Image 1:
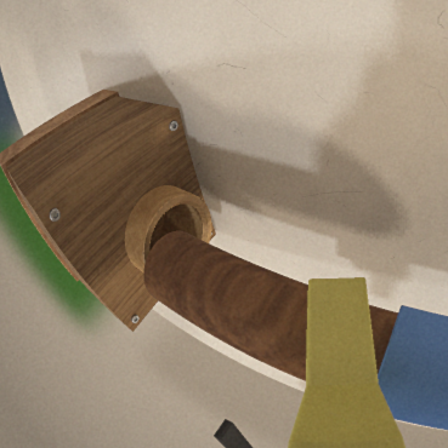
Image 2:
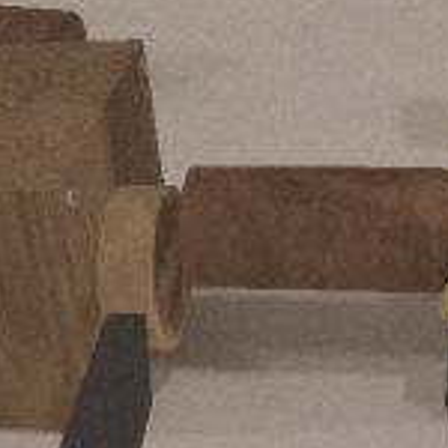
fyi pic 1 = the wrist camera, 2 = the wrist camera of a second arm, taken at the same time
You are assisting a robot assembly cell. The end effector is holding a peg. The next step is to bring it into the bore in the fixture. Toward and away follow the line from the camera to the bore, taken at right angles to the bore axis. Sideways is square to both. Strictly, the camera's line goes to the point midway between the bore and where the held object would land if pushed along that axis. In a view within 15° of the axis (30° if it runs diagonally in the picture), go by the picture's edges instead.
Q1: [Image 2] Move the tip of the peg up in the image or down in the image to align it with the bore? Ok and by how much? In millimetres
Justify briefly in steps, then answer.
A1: Tip at (193, 226), bore at (173, 268)
Gap along the axis ≈ 6.5 mm
Pushed straight in, it lands at (167, 226)
Its miss has a component of 41.9 px up in the image
Scale that way ≈ 4.02 px/mm
Offset = 41.9 / 4.02 = 10.4 mm
=> down, 10.4 mm
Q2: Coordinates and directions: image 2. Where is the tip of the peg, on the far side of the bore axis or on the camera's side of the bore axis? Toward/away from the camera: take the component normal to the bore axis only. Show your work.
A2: Image 2: tip at (193, 226), bore at (173, 268)
Image 1: tip at (172, 266), bore at (181, 241)
Let g be the gap along the axis, d the offset away from image 2's camera, and s the offset downward in image 2
s ≈ -10.4 mm
In image 2 it looks 4.6 mm out along the axis: 0.97 g + 0.25 d = 4.6
In image 1 it looks 10.8 mm across the axis (down is positive): -0.88 d - 0.47 s = 10.8
Solving: g = 6.5 mm, d = -6.7 mm
=> camera's side
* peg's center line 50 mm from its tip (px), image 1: (279, 321)
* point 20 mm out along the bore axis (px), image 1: (215, 259)
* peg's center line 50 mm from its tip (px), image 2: (398, 229)
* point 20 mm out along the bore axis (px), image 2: (251, 270)
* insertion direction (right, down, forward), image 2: [-0.99, -0.04, 0.13]
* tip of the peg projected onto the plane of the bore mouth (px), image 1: (162, 259)
